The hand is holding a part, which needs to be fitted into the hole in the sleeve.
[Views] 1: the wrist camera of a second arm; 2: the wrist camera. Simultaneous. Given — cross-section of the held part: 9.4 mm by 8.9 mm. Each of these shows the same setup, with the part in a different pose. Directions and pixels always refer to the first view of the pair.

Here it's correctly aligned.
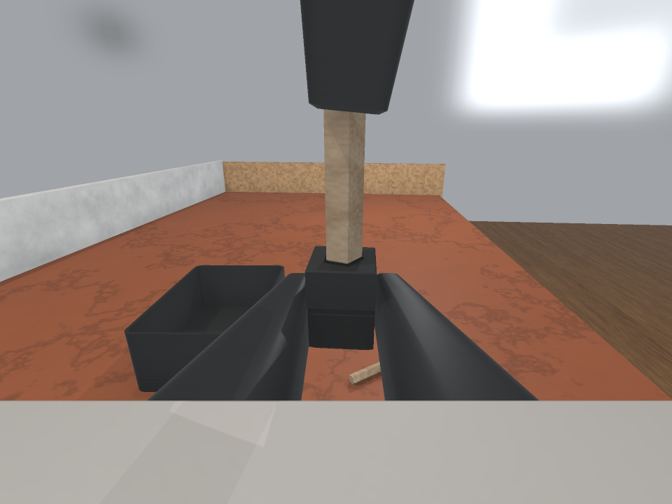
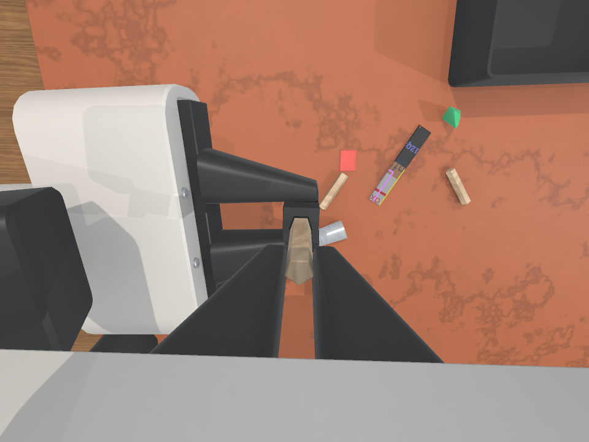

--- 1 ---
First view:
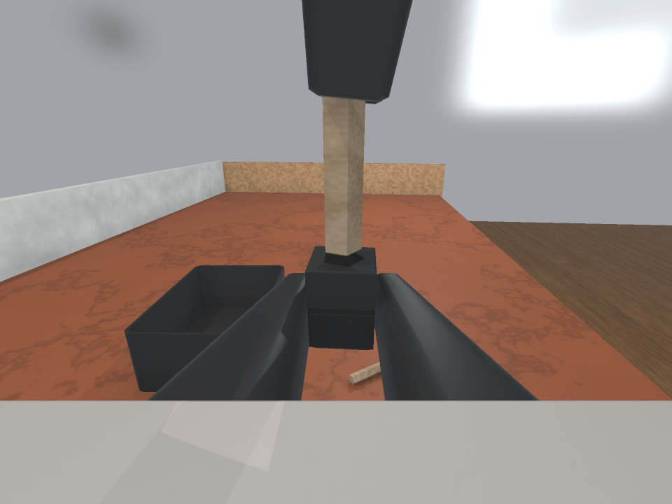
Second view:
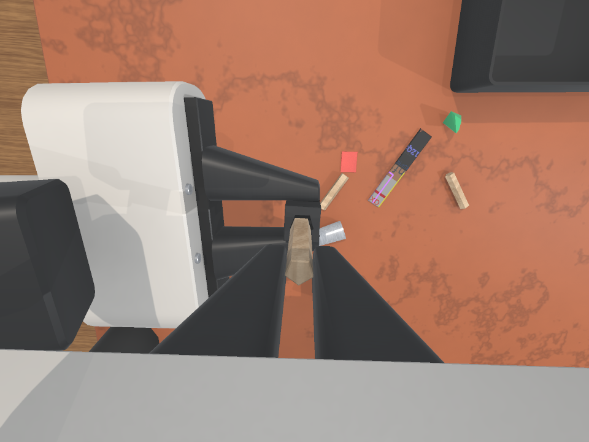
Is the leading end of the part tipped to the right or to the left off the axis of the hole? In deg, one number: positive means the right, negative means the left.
0
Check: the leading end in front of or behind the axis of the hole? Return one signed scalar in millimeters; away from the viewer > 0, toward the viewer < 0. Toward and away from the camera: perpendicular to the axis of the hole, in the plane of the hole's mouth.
-1
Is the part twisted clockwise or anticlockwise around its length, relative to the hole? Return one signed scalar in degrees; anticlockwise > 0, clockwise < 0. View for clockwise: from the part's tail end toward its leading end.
0
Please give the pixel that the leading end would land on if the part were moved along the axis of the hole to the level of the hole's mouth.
(342, 258)
